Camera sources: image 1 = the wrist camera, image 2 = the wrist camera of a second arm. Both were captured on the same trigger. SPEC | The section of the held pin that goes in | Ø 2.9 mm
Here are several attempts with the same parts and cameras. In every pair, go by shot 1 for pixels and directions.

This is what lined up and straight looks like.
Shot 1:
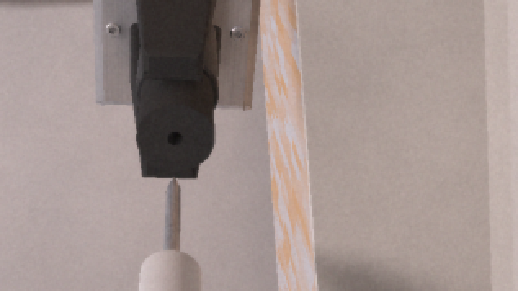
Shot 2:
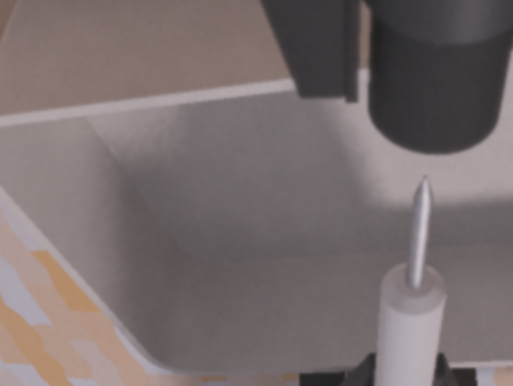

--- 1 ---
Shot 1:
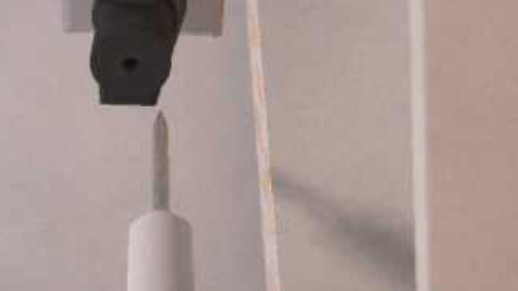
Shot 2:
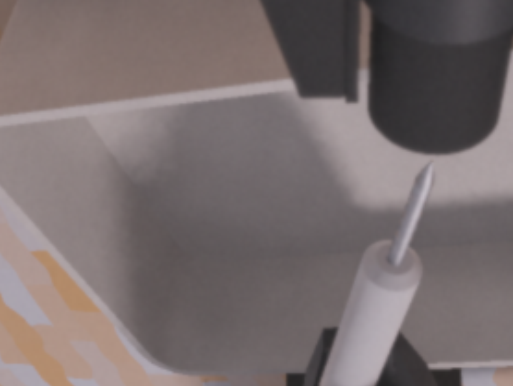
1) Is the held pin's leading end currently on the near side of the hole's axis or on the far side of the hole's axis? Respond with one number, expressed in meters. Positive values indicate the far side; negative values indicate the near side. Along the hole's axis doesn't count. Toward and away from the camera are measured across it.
-0.0019
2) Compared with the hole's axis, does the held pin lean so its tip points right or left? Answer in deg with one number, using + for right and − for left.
-2

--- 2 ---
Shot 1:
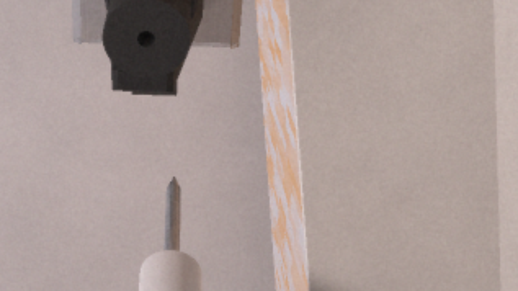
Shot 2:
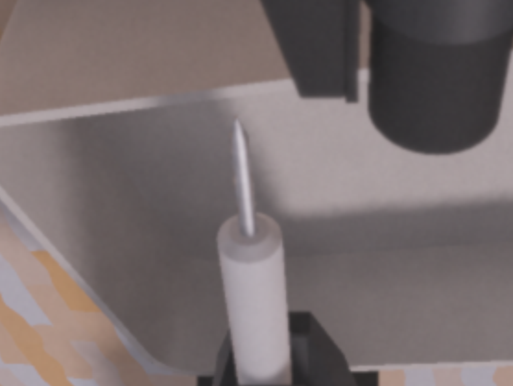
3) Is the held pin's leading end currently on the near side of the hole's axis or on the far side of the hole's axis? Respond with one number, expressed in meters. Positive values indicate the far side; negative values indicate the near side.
+0.0265
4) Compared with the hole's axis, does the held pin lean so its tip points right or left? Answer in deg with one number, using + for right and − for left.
0

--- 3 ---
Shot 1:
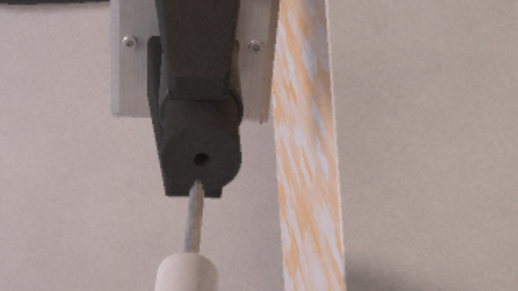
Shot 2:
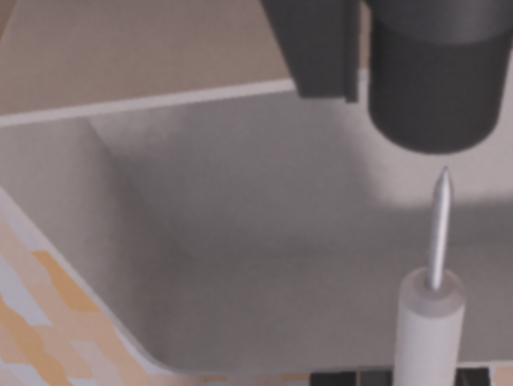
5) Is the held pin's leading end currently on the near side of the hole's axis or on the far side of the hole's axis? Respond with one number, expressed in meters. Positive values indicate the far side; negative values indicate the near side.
-0.0026
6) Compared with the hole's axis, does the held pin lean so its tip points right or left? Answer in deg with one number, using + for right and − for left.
+4

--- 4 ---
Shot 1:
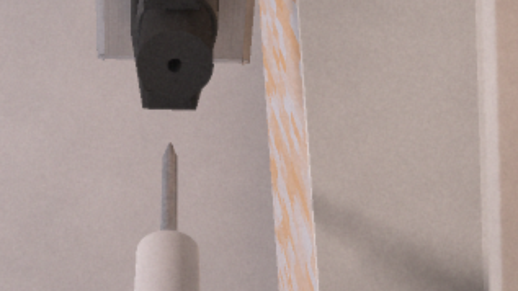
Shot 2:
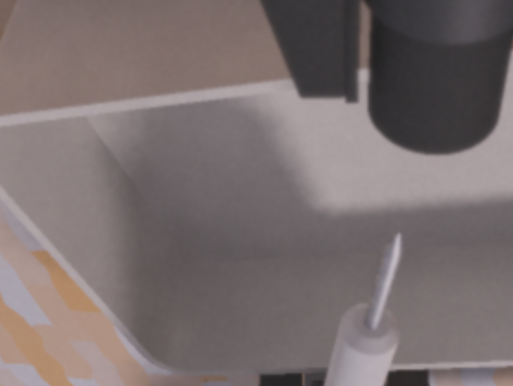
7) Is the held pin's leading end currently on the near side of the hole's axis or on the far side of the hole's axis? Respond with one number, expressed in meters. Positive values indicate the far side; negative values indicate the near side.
+0.0032
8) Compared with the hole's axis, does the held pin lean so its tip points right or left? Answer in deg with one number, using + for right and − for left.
-1

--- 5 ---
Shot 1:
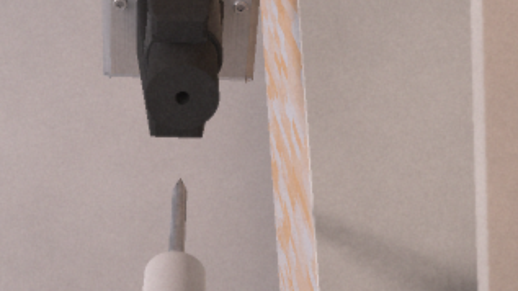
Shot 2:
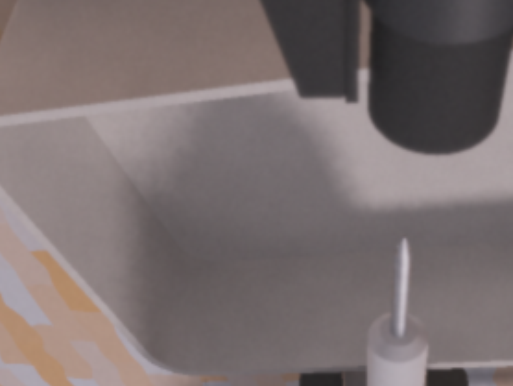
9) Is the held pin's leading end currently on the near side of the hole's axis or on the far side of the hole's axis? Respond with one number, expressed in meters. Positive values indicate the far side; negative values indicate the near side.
+0.0023
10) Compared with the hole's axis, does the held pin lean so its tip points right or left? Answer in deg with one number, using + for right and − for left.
+1
